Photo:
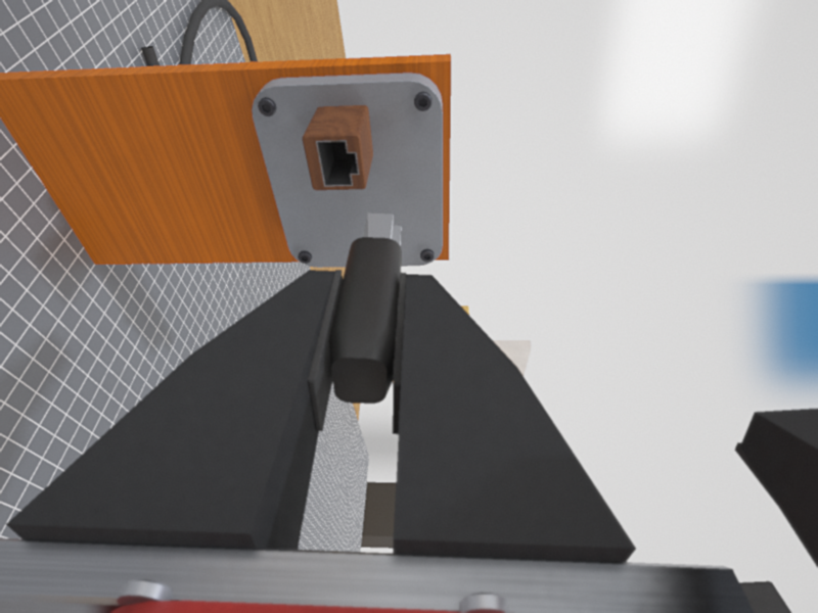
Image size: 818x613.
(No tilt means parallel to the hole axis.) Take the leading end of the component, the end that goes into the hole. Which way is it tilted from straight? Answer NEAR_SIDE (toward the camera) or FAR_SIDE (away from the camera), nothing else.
FAR_SIDE
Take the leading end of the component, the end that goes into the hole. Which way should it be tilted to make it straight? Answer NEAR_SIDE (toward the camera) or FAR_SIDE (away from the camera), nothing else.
NEAR_SIDE
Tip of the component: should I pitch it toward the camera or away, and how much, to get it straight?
Toward, 4°
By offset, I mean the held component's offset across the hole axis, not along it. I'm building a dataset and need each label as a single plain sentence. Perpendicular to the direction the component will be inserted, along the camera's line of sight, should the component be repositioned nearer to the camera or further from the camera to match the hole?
It should be repositioned nearer to the camera.
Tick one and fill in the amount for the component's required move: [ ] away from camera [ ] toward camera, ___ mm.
Toward camera, 9.3 mm
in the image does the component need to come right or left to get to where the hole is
left
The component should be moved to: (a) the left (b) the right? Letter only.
a
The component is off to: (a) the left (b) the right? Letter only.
b
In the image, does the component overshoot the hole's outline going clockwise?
Yes.
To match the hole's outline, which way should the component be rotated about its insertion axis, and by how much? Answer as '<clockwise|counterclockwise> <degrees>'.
counterclockwise 5
